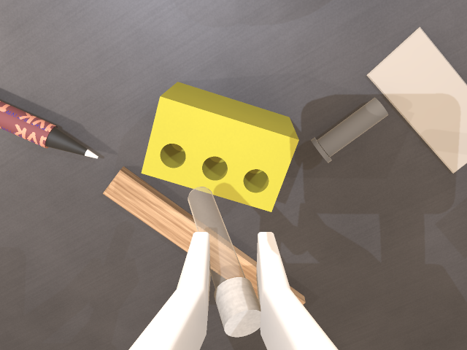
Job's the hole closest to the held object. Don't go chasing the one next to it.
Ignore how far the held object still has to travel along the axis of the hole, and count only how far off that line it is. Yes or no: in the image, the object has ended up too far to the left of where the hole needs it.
Yes
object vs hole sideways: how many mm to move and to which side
3 mm, right
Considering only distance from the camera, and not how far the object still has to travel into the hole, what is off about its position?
It is too far from the camera
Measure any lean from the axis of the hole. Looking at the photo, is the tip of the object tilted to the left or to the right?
To the left.
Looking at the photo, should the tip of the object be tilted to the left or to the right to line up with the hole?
To the right.
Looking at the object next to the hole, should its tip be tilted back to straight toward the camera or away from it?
Its tip should be tilted back away from the camera.
